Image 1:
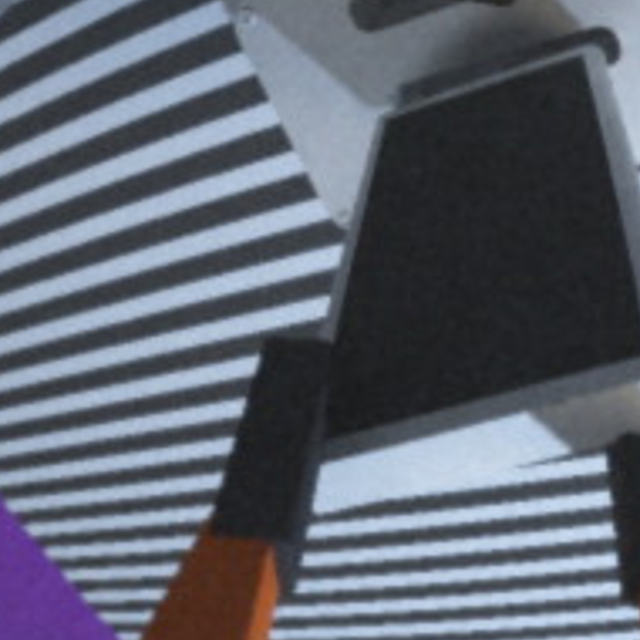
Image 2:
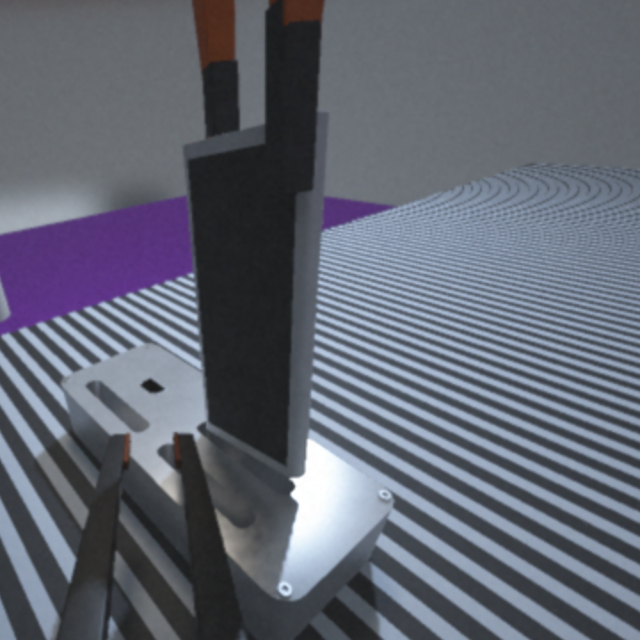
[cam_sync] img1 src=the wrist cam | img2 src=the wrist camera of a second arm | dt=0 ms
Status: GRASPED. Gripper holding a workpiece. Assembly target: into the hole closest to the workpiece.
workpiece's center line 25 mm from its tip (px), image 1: (489,136)
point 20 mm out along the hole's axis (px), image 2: (244,423)
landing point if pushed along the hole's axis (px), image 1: (493,86)
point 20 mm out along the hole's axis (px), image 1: (488,105)
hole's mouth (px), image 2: (242,454)
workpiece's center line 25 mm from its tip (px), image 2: (250,402)
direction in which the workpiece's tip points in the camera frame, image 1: [0.05, -0.62, 0.78]

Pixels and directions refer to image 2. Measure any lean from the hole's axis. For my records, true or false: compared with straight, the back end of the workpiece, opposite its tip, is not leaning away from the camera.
False
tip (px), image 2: (251,447)

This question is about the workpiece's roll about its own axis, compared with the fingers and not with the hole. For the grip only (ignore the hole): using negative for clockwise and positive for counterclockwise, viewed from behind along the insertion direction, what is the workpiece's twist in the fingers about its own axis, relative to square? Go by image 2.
22.3°
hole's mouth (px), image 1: (501,75)
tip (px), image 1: (489,95)

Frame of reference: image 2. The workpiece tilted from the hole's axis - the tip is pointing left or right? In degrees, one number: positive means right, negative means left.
+5.3
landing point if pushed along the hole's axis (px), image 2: (250,455)

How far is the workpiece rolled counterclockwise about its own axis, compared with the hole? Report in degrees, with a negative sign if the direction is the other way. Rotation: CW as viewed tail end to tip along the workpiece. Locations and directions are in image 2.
-1.0

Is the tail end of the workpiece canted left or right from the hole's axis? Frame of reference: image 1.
right

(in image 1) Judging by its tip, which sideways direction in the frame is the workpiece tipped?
Left

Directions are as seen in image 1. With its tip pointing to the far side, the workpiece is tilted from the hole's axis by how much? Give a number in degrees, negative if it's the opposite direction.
+4.3

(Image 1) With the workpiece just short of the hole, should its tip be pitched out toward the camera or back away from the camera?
Out toward the camera
